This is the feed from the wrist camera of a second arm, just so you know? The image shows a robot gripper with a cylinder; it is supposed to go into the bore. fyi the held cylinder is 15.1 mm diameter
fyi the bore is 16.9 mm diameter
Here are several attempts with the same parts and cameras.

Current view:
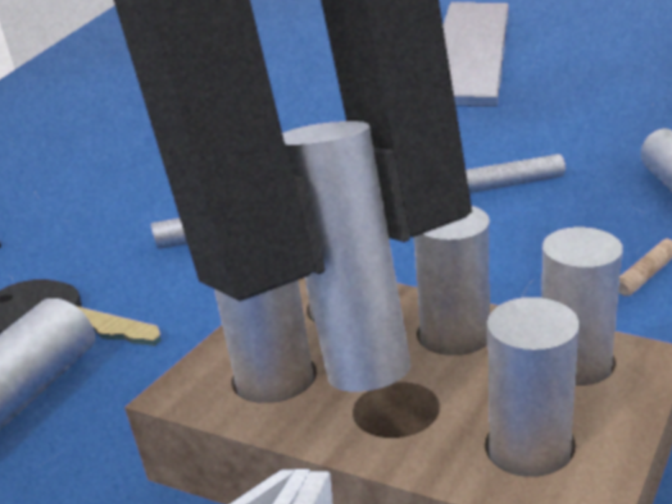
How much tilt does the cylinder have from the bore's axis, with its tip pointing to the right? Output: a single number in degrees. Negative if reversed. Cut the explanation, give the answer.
5
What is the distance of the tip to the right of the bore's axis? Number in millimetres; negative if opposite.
-4.2
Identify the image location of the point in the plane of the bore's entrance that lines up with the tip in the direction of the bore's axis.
(374, 418)

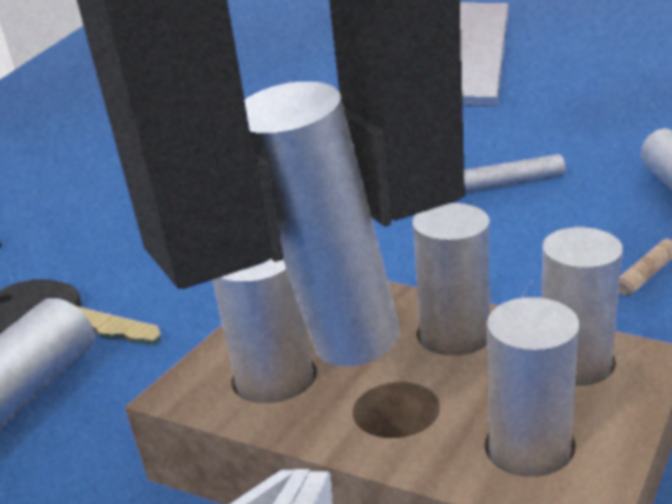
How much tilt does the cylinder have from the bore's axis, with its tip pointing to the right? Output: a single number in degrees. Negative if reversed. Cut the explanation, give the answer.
8
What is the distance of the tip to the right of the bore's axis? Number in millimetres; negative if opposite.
-5.7
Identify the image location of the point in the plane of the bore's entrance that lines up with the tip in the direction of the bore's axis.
(367, 426)

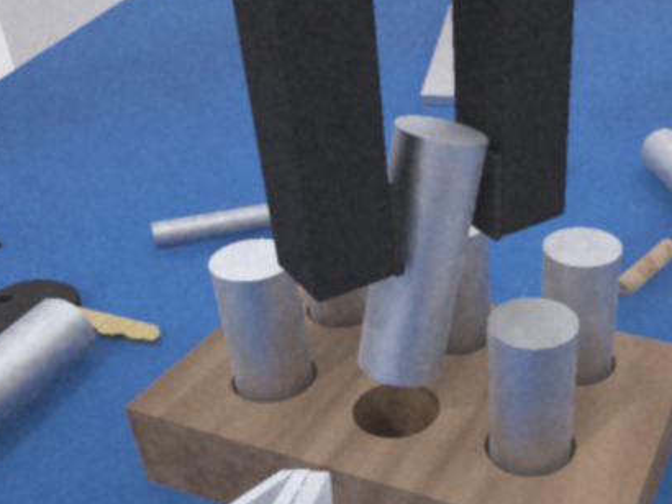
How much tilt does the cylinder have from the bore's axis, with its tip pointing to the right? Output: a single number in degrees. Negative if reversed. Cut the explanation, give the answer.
-13
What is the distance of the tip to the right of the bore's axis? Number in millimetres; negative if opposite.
1.3
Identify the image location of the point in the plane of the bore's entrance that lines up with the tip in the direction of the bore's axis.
(404, 418)

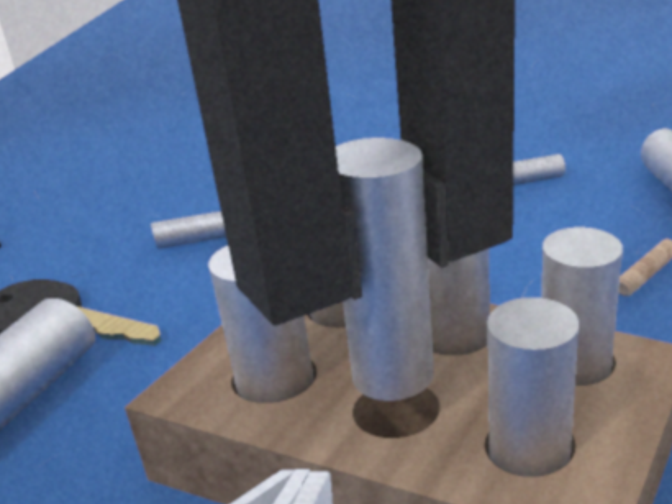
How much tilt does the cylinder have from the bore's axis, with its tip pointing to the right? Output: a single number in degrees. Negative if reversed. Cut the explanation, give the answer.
0
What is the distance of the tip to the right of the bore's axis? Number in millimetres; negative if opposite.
0.0
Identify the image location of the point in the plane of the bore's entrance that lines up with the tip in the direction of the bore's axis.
(396, 408)

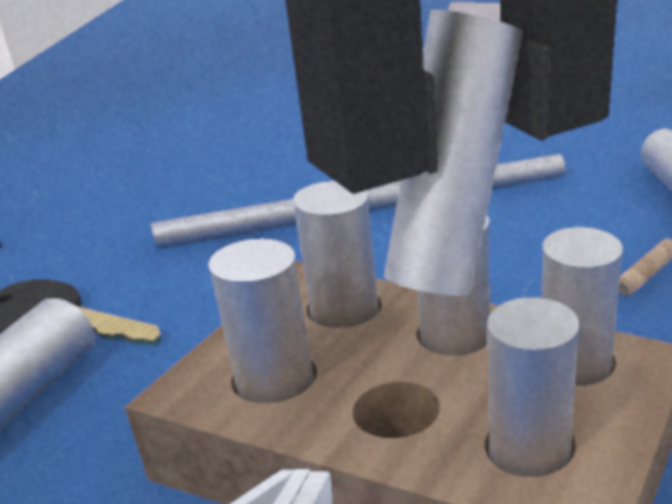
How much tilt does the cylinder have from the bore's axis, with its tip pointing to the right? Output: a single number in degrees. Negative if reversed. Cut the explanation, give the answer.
-14
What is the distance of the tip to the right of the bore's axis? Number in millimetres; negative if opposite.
7.3
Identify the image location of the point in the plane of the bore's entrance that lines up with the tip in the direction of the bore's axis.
(435, 414)

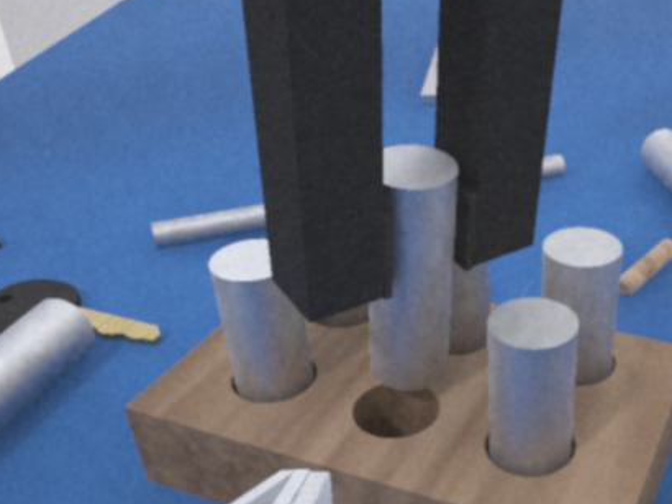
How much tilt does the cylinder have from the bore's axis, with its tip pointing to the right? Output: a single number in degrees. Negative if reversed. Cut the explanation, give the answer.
-4
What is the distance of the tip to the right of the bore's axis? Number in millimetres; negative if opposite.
3.2
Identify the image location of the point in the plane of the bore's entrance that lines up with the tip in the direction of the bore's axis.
(410, 383)

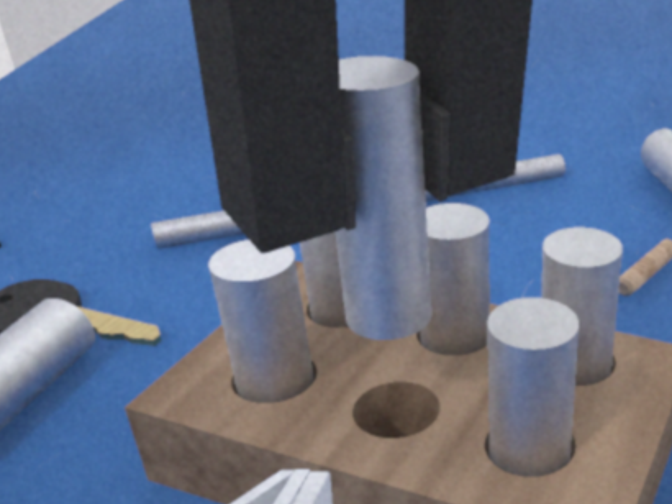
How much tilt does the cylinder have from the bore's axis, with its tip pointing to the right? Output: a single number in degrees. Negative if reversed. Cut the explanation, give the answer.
0
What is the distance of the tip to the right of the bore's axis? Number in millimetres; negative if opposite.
0.2
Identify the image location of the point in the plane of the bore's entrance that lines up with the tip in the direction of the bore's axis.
(397, 409)

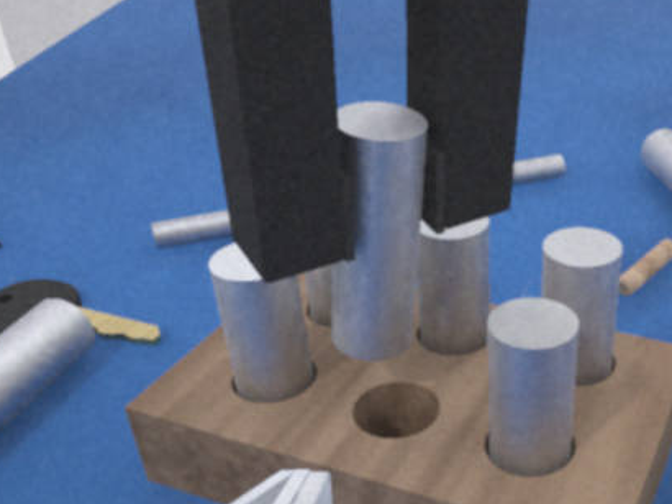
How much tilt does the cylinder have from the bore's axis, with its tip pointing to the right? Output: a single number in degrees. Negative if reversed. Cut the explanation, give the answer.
-6
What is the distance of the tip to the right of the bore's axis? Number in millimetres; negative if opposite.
-3.2
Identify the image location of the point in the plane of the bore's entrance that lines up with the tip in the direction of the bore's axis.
(377, 387)
